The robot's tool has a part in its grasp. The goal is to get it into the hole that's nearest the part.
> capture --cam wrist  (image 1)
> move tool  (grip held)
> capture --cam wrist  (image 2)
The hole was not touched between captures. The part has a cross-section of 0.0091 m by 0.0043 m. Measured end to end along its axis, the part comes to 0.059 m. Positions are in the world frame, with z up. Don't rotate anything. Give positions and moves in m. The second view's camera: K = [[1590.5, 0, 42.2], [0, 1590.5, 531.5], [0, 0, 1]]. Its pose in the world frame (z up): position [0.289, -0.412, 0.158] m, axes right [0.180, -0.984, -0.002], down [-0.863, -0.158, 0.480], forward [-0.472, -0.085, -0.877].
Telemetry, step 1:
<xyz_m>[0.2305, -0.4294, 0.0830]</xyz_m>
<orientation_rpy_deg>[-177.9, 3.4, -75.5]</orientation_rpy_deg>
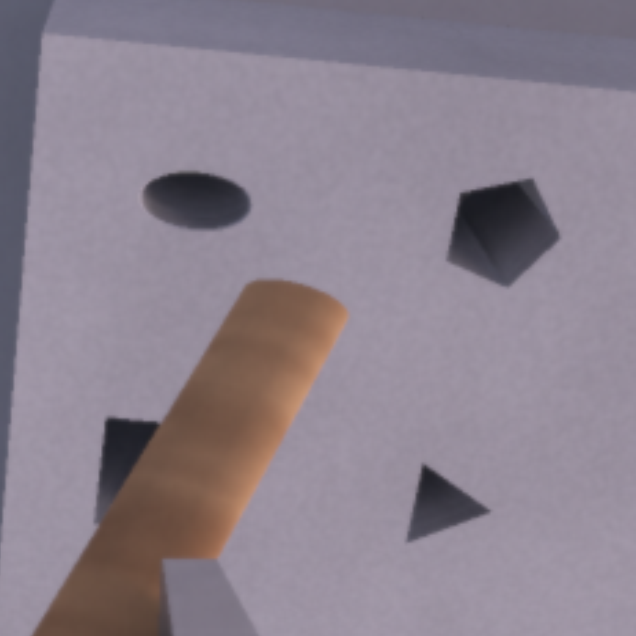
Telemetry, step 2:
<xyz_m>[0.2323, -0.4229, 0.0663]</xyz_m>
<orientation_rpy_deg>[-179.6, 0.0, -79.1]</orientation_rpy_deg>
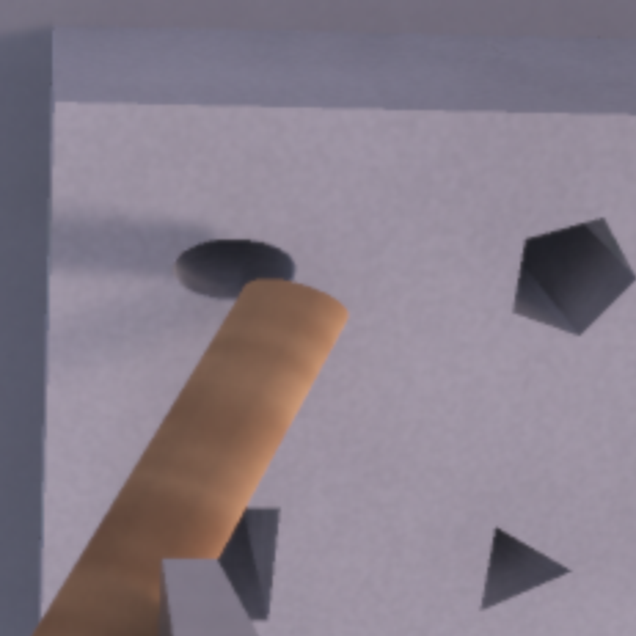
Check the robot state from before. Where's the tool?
[0.2323, -0.4229, 0.0663]
